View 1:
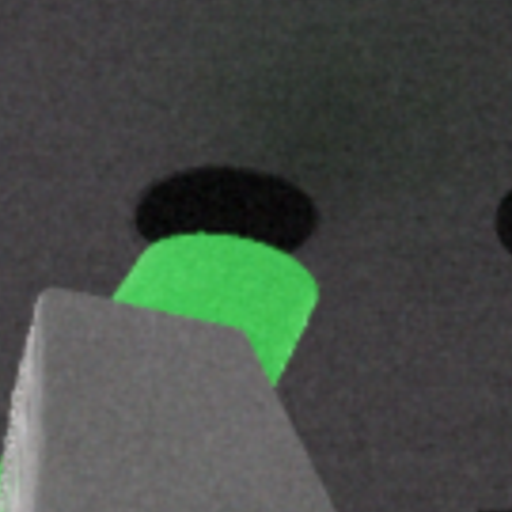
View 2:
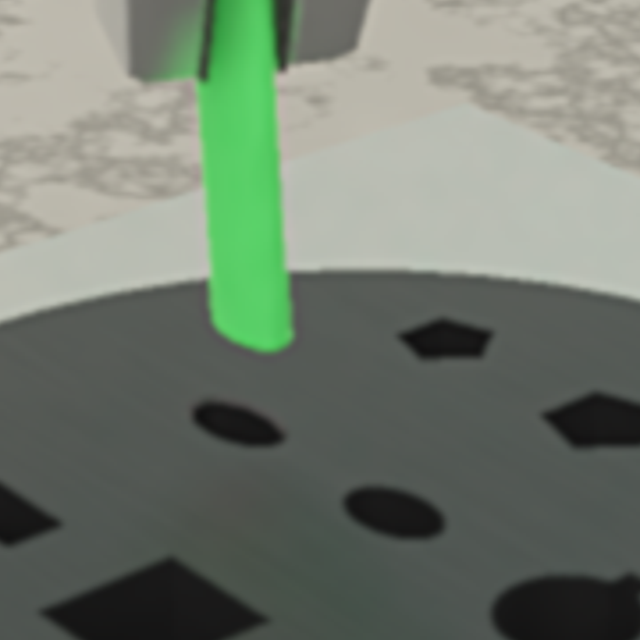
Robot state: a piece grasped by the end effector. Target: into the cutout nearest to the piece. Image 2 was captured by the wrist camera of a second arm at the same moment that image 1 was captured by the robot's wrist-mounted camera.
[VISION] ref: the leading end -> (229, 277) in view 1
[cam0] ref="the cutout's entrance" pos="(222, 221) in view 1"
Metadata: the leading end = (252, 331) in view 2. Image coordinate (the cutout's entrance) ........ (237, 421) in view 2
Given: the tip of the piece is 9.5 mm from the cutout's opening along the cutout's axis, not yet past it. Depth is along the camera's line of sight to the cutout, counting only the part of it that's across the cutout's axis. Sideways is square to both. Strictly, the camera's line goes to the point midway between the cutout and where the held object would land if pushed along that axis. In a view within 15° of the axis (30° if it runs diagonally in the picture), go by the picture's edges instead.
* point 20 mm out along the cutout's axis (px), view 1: (141, 350)
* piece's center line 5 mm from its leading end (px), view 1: (208, 312)
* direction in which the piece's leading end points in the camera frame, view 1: [0.24, -0.44, 0.87]
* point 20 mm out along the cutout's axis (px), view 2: (230, 206)
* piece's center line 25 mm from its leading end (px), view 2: (233, 48)
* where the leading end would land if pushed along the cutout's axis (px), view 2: (254, 431)
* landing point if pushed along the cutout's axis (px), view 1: (262, 220)

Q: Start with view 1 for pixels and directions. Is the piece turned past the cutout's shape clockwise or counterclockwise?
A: clockwise

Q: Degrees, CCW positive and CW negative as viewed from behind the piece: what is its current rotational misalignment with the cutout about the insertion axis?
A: -9°

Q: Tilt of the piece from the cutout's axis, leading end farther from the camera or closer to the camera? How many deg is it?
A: closer, 2°

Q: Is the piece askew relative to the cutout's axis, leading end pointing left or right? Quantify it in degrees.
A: 0°

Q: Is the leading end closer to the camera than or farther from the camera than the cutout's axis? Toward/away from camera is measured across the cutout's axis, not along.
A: closer

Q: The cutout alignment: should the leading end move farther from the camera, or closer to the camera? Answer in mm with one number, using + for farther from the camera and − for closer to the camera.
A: 1.3
